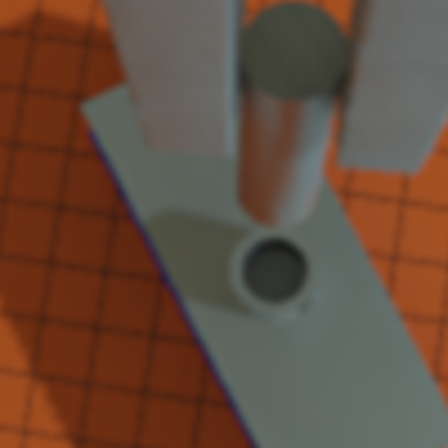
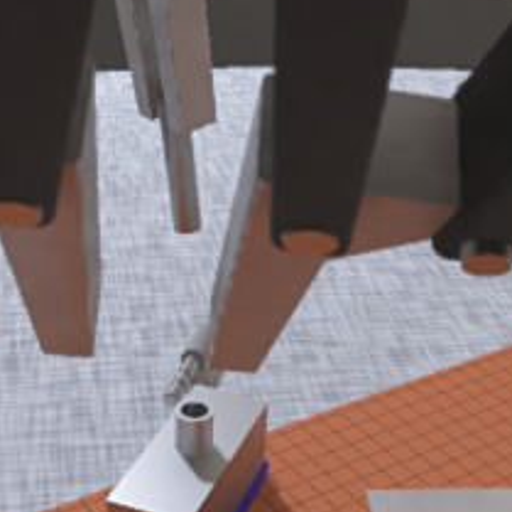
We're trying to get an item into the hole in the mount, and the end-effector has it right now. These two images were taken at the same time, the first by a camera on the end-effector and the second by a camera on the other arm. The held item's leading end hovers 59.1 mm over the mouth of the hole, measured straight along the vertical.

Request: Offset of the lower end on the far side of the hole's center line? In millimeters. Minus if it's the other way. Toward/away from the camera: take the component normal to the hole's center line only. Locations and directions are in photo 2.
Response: -1.4
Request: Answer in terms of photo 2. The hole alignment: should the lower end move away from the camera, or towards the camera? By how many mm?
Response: Away, 1.4 mm
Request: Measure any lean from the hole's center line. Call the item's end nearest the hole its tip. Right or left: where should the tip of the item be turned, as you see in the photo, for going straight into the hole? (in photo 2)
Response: left
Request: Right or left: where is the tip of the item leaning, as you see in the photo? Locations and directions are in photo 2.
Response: right
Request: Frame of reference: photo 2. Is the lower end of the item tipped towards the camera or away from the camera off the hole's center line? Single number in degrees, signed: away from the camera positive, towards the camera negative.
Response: 3
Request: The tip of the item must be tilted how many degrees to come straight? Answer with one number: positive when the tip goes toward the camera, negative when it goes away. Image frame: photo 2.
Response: +3°
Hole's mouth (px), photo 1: [274, 270]
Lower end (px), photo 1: [277, 188]
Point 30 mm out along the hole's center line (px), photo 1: [274, 247]
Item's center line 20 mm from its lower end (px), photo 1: [284, 127]
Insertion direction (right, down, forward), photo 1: [-0.06, 0.06, 1.00]
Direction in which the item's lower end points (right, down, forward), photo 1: [-0.09, 0.18, 0.98]
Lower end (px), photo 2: [187, 227]
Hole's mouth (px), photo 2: [194, 409]
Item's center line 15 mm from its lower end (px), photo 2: [181, 176]
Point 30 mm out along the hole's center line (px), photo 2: [195, 321]
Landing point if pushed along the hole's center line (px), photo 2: [186, 412]
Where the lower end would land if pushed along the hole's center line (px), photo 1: [277, 250]
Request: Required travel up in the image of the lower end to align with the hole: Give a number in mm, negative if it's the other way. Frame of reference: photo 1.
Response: -2.6
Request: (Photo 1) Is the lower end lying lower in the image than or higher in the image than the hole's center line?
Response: Higher
